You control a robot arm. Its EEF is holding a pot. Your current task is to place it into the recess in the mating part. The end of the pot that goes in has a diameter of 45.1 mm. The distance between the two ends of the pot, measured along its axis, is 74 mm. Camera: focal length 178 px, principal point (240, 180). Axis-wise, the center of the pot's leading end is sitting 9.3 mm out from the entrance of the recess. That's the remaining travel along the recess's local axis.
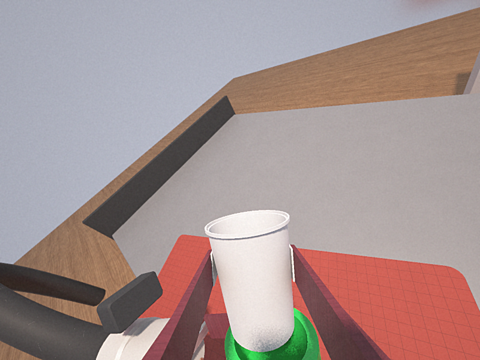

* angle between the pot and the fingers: 90 degrees
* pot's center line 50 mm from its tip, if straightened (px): (251, 252)
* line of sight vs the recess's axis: 48 degrees
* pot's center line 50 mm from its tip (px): (251, 252)
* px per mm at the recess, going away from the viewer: 1.3
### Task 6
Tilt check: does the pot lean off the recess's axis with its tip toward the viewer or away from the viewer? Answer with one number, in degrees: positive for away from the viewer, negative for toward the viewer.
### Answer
0
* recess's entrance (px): (269, 334)
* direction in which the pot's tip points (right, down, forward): [0.15, 0.99, 0.02]
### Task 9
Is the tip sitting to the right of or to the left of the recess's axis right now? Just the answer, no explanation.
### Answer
left
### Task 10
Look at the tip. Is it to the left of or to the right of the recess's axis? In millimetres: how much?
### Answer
left, 4 mm
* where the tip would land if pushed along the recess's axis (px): (263, 333)
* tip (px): (262, 320)
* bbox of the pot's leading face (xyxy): [231, 298, 294, 351]
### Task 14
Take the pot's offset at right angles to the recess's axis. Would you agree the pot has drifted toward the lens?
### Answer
No
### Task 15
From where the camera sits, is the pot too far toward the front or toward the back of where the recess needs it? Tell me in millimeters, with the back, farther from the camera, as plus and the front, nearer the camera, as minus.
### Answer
+2 mm
